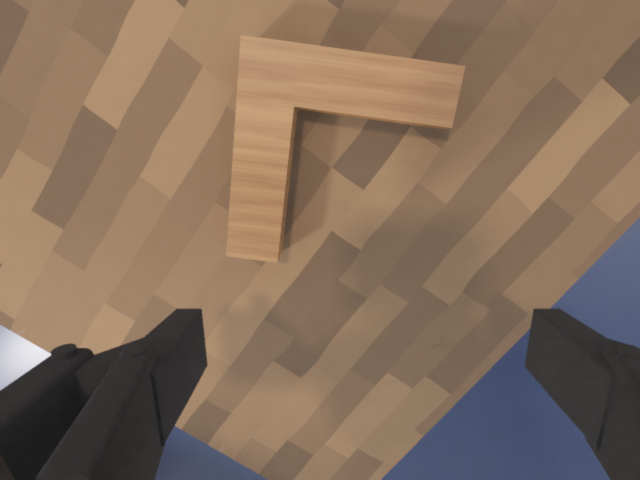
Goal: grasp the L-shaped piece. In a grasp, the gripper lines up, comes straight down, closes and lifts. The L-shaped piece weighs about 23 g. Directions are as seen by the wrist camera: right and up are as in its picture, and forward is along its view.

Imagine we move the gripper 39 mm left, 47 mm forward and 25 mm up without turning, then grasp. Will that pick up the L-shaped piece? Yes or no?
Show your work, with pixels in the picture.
Open fingertips: [143, 248] and [366, 247]
Their height above the table: 6 mm
Way in: clear.
The fingers overlap it by 9 mm from their tips.
Width at the pads: 21 mm
Once gripped, the pads press on it about 5° from head-on.
Weight: about 23 g
Center of mass: [309, 129], 49 mm horizontally from the middle of where it's gripped
The pads can hold that.
Answer: Yes
